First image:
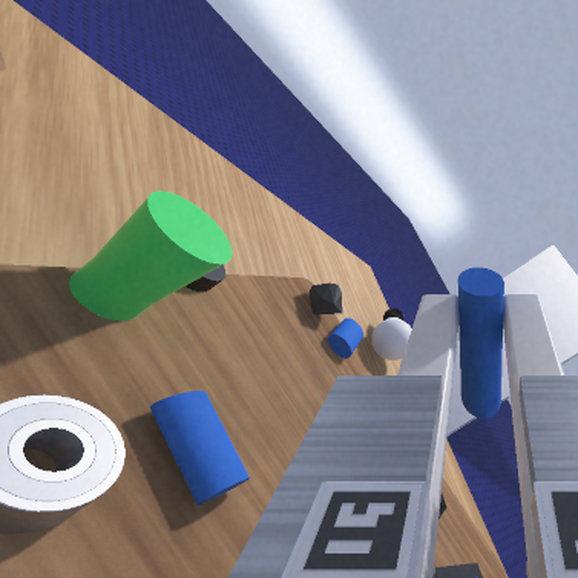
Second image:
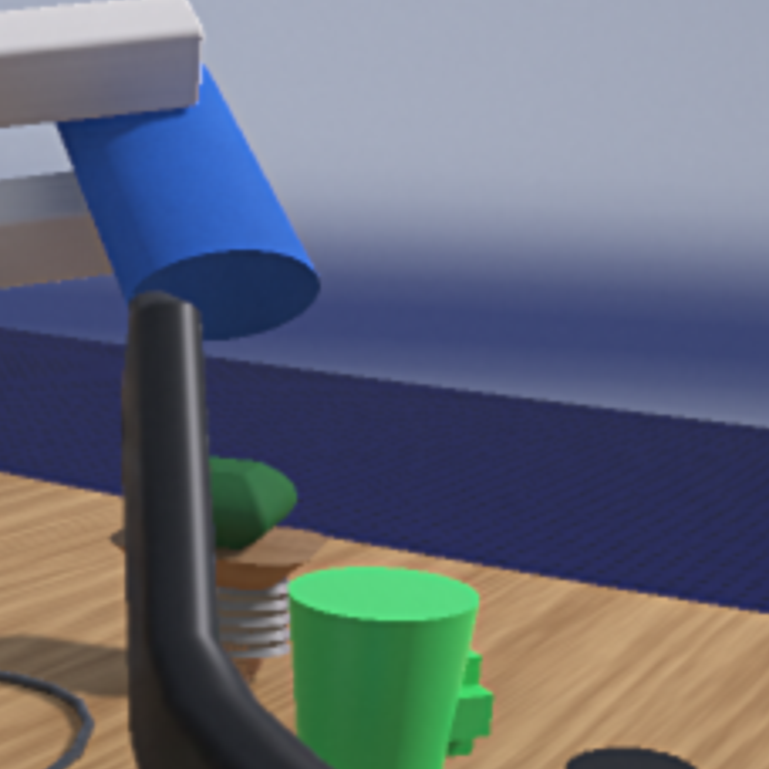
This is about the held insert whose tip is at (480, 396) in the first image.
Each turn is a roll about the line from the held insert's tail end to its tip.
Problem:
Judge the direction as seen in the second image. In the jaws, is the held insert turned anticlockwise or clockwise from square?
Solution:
clockwise
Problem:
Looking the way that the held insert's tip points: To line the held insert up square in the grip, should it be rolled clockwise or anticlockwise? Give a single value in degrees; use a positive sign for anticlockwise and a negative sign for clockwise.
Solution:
-7
